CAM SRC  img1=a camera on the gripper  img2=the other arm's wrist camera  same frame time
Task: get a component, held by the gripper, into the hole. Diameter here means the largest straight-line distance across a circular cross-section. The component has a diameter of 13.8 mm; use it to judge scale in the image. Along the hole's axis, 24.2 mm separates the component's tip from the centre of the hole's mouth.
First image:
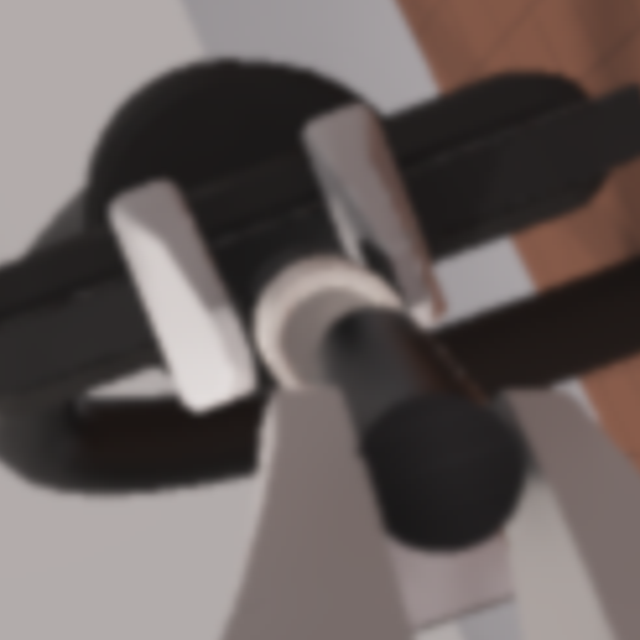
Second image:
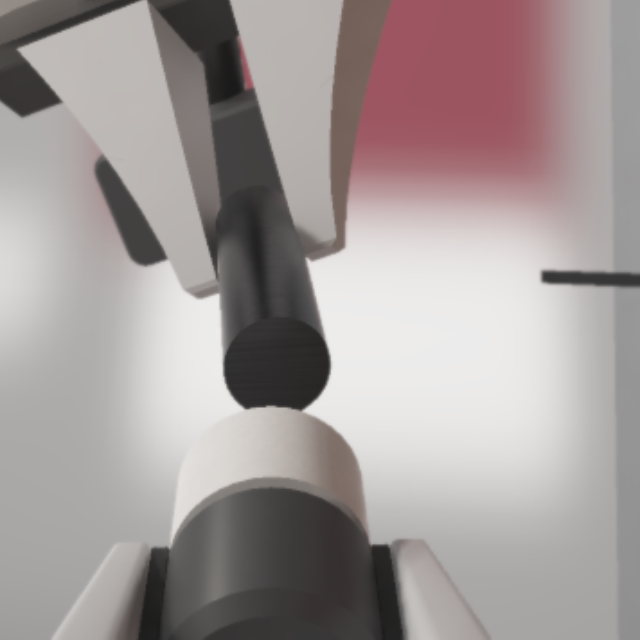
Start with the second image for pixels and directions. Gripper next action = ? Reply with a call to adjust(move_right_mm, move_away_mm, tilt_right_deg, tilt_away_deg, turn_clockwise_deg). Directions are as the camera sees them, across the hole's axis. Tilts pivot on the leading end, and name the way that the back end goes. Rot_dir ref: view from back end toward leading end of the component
adjust(-0.9, -2.1, 4, -3, 0)
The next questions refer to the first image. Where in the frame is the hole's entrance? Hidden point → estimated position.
(338, 339)
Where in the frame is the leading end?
(376, 364)
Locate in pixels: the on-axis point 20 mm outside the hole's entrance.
(368, 375)
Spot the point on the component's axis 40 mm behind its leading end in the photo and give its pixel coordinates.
(429, 458)
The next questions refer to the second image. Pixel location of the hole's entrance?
(270, 488)
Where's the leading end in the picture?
(277, 367)
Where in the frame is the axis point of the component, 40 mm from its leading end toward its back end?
(258, 236)
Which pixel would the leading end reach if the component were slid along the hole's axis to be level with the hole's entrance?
(279, 506)
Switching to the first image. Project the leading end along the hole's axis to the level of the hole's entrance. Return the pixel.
(339, 322)
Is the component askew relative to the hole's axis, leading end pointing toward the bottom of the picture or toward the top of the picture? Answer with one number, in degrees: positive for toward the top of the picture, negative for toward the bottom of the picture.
-1
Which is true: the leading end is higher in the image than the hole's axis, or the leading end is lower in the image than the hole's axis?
Higher
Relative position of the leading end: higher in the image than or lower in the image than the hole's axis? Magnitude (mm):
Higher, 2 mm
